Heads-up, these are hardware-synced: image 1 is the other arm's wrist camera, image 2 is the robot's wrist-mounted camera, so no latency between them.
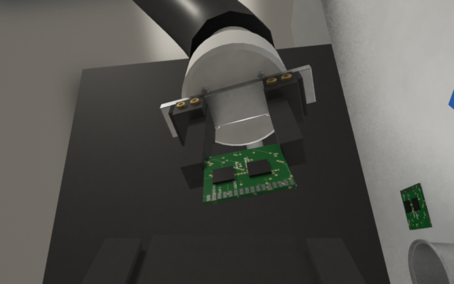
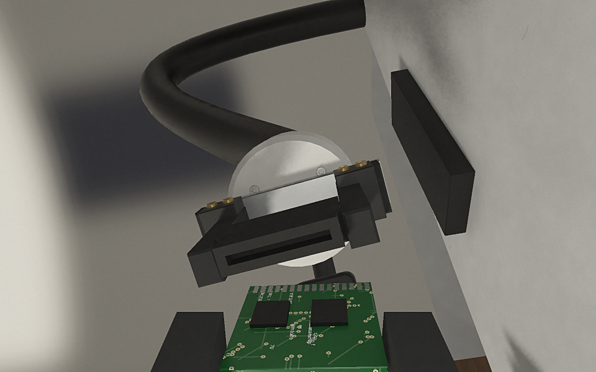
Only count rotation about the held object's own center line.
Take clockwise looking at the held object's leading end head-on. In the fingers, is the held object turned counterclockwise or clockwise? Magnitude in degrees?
4° clockwise
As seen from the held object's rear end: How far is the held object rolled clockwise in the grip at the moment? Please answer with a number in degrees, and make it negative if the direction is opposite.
-4
